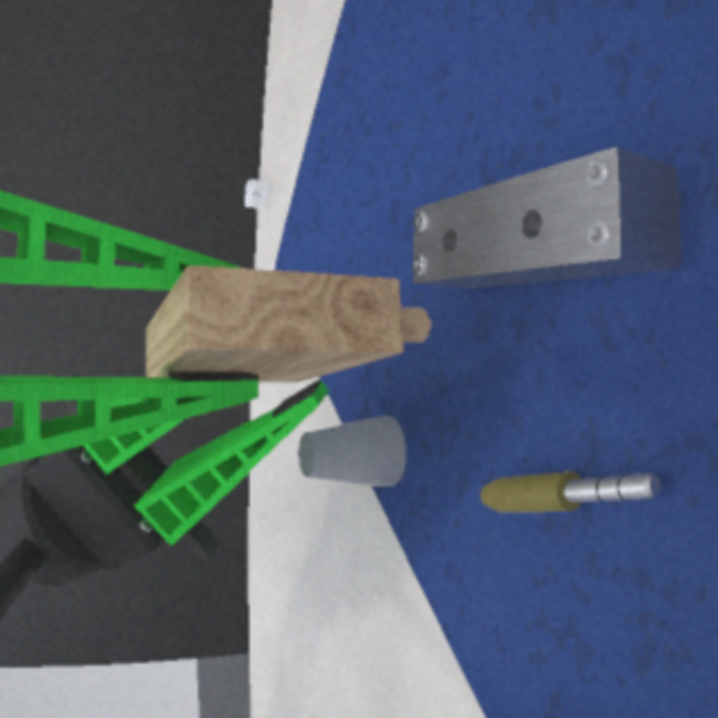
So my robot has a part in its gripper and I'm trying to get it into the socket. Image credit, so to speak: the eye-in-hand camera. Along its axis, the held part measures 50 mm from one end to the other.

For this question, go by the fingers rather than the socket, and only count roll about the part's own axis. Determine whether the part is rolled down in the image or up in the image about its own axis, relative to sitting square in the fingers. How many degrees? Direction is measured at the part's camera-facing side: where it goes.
10 degrees up
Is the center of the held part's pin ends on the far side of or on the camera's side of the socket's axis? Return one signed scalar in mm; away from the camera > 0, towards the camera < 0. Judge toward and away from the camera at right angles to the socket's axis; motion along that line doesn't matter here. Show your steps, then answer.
Leading end at [379, 340], socket at [487, 233]
Gap along the axis ≈ 39.8 mm
Pushed straight in, it lands at [513, 345]
Its miss has a component of 37.0 px towards the camera
Scale that way ≈ 2.25 px/mm
Offset = 37.0 / 2.25 = 16.4 mm
=> -16.4
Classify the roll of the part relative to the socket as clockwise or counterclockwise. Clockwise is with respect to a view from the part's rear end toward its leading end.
Counterclockwise
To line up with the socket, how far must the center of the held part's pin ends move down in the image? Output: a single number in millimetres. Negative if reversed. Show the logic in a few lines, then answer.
Leading end at [379, 340], socket at [487, 233]
Gap along the axis ≈ 39.8 mm
Pushed straight in, it lands at [513, 345]
Its miss has a component of 108.9 px down in the image
Scale that way ≈ 3.68 px/mm
Offset = 108.9 / 3.68 = 29.6 mm
=> -29.6
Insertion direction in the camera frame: [0.91, 0.04, 0.41]
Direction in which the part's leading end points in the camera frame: [0.91, 0.03, 0.41]
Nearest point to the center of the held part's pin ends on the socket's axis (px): [360, 215]
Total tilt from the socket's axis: 1 degree
